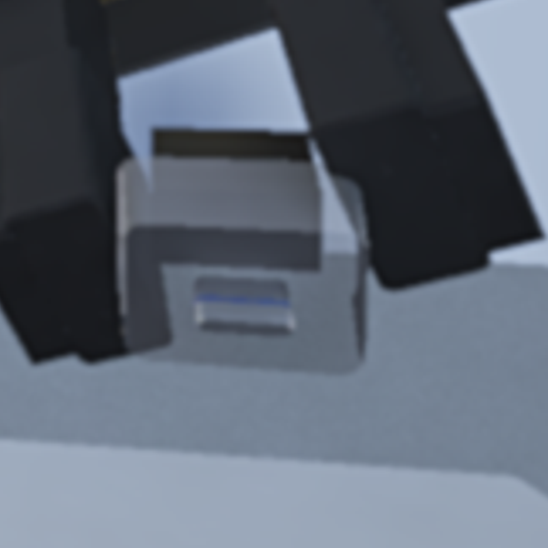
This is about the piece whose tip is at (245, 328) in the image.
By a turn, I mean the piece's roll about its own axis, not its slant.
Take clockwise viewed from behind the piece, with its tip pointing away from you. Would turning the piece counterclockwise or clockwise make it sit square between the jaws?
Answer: clockwise
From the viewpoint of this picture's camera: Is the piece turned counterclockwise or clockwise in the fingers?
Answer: clockwise
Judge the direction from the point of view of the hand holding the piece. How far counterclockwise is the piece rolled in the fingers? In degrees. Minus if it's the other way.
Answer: 21
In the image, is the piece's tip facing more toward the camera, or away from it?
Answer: toward
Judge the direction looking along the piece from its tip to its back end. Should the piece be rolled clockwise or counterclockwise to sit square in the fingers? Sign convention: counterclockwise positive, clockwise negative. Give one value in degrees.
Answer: 21
